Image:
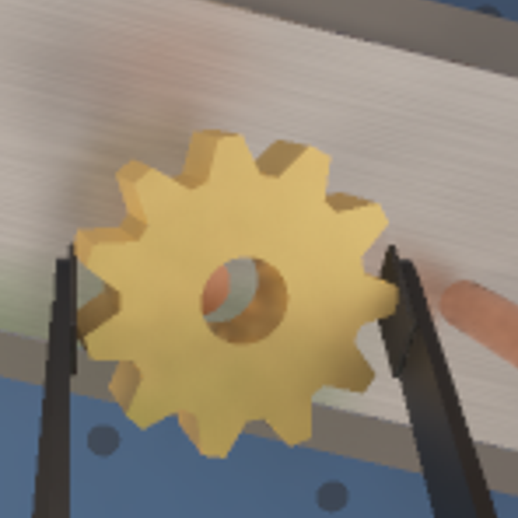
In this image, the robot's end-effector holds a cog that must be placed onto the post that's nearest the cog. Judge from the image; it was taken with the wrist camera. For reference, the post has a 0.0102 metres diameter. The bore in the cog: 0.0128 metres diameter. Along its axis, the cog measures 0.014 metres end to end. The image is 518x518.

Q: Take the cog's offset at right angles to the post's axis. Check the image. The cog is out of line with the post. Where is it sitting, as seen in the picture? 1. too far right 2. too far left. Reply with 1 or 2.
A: 1

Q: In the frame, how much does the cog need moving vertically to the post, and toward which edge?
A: 1 mm, toward the bottom edge

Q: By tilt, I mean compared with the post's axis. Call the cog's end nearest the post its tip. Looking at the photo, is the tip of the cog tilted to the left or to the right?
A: To the left.

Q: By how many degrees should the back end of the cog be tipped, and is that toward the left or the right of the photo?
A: 8°, toward the left.
